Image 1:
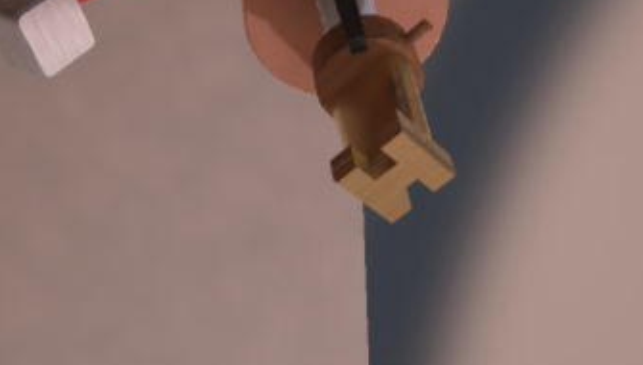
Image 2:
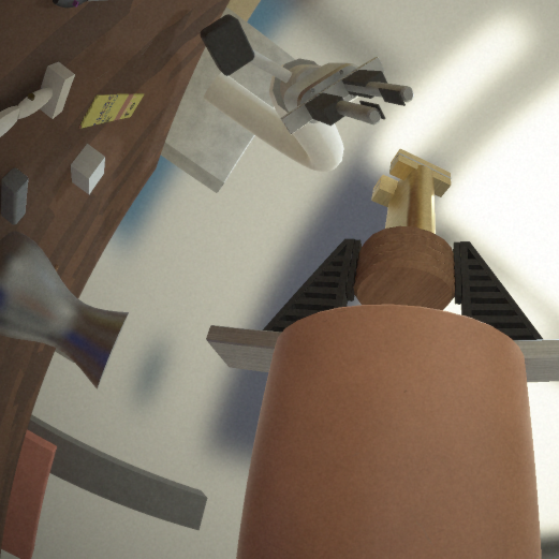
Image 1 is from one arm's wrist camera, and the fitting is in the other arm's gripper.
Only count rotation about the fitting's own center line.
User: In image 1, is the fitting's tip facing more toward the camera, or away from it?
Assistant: toward
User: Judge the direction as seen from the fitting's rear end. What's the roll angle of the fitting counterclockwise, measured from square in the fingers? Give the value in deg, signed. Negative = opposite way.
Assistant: -29.9
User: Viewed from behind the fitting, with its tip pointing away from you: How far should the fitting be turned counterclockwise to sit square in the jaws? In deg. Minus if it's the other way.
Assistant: +29.9
